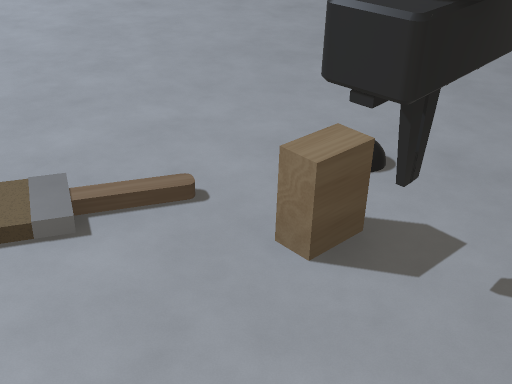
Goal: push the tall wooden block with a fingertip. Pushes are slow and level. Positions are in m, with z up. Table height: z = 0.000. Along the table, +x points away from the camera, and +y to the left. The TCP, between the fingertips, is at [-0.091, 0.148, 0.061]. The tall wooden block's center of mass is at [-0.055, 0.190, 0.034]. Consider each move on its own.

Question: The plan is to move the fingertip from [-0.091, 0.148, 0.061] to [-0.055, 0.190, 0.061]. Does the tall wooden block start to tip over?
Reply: Yes

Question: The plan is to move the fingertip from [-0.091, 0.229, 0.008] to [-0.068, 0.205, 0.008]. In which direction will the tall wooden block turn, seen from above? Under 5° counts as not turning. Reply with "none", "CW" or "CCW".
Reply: none

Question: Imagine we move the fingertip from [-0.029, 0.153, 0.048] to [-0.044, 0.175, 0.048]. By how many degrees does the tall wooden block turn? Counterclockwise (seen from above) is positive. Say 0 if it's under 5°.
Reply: 0
